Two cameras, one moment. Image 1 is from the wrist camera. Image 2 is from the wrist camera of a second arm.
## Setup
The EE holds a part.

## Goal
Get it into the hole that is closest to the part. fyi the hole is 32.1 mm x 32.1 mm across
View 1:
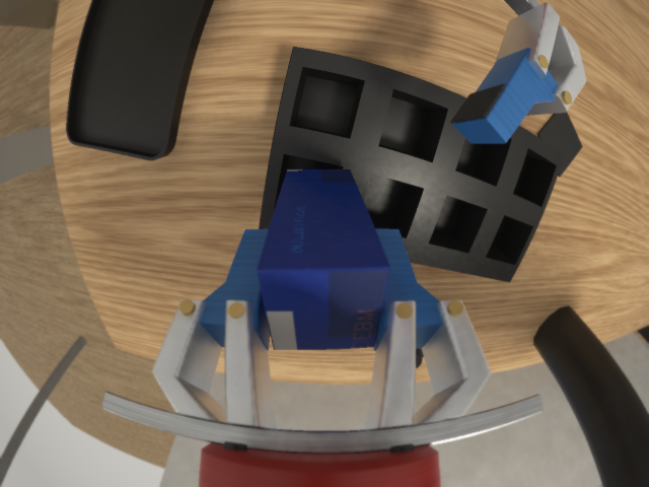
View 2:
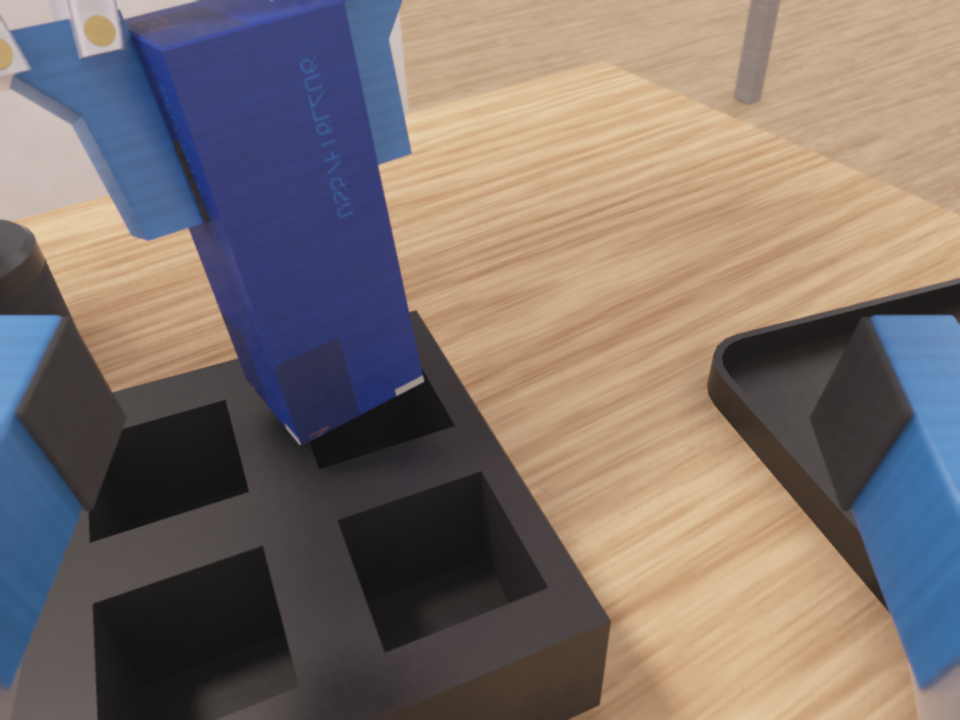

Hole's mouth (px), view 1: (307, 188)
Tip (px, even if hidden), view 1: (318, 197)
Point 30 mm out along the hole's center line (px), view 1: (302, 205)
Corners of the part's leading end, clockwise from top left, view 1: (288, 170), (348, 169), (346, 223), (291, 223)
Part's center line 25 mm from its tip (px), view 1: (319, 219)
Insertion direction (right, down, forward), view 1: [0.00, -0.44, 0.90]
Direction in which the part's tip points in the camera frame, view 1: [-0.04, -0.53, 0.85]
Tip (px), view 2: (333, 382)
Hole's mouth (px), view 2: (368, 403)
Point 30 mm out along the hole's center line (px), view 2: (350, 300)
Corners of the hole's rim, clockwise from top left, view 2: (287, 381), (409, 347), (455, 426), (319, 469)
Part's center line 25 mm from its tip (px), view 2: (306, 290)
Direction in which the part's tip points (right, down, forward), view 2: [0.12, 0.80, 0.59]
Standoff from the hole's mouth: 8.1 mm
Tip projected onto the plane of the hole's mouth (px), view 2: (338, 408)
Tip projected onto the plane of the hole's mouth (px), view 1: (319, 193)
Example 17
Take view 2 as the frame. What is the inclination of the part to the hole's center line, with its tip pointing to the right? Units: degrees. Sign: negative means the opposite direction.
4
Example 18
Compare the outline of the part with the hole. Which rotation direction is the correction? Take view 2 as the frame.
Clockwise
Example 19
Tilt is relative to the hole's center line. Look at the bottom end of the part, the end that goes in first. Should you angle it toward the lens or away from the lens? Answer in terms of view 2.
away
